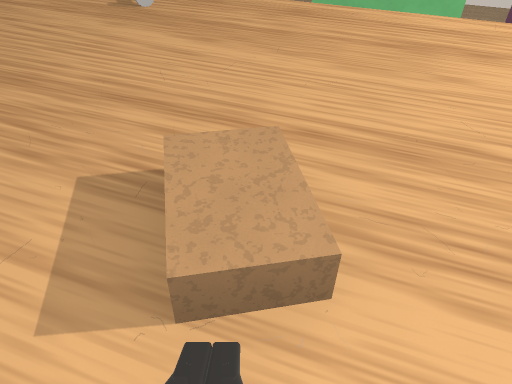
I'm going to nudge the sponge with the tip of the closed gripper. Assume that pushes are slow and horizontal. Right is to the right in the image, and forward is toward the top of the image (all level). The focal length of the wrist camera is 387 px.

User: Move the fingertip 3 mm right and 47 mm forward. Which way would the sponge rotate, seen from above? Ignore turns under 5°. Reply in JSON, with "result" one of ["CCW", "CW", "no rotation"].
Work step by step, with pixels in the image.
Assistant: The push goes from (212, 370) to (231, 248).
In the image, it goes mostly up.
The center of mass is at (236, 206). Projected to the push's height, it's at (236, 200).
The push's line passes through the center of mass.
Pushing up, through the center of mass, slides it with almost no turn.
Answer: {"result": "no rotation"}

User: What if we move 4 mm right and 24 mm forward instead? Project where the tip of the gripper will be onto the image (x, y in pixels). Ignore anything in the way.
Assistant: (230, 299)

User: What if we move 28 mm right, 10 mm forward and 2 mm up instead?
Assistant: (308, 335)

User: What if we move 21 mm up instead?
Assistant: (207, 328)

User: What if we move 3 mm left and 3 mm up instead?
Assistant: (199, 365)

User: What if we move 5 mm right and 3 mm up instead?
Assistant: (228, 364)
